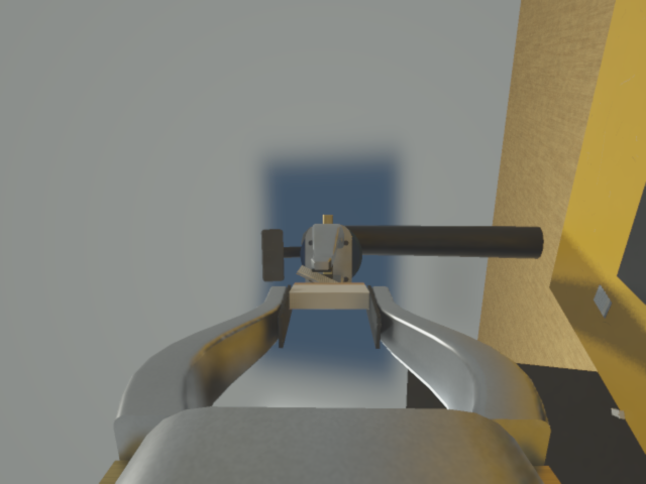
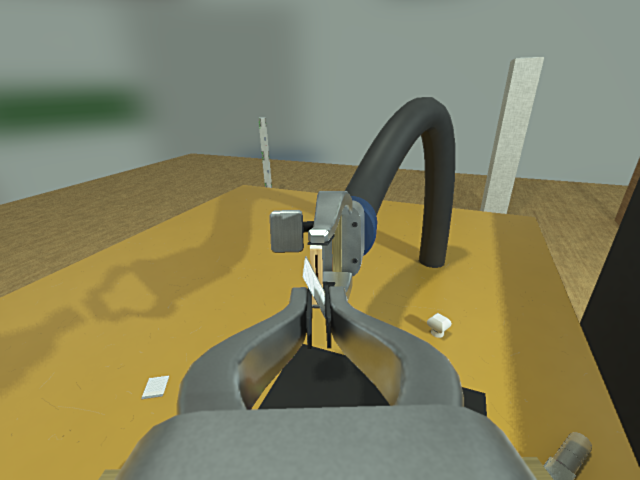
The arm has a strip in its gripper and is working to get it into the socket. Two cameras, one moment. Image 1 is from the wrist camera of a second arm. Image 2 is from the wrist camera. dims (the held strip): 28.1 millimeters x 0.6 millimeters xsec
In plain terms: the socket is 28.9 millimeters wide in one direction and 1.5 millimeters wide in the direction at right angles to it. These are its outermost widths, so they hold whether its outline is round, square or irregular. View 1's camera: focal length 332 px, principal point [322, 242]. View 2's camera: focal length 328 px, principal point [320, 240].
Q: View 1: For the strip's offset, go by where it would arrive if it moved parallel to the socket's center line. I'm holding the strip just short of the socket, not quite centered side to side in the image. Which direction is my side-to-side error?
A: Leftward.
